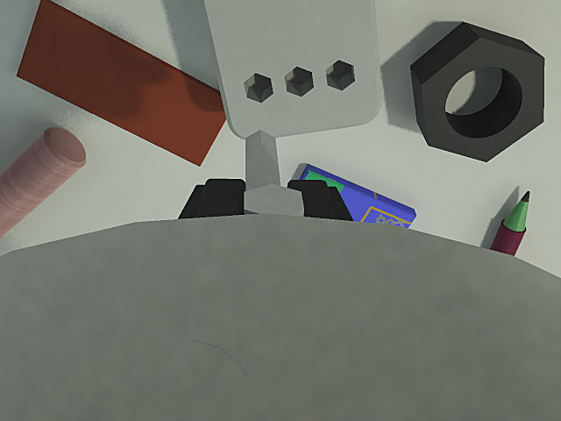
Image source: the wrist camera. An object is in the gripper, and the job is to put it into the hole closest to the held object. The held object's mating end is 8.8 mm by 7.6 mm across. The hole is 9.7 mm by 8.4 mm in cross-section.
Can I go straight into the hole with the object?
No. Tilt the object's tail end 4° to the left, pivoting on its leading end. Roll it 11° anticlockwise, as seen from its tail end. Move the object 2.4 mm to the left and 2.7 mm toward the viewer. Then push it straight in.
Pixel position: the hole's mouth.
(258, 88)
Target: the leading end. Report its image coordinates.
(260, 144)
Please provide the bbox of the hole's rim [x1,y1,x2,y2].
[243, 73, 273, 102]
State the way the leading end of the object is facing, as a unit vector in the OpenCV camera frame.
[-0.05, -0.53, 0.85]
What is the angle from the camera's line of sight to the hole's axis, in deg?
20
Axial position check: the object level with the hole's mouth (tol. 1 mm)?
no
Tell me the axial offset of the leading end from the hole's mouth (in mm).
33.7
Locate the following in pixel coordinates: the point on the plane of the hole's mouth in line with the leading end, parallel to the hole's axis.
(265, 97)
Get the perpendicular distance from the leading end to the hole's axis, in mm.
3.6
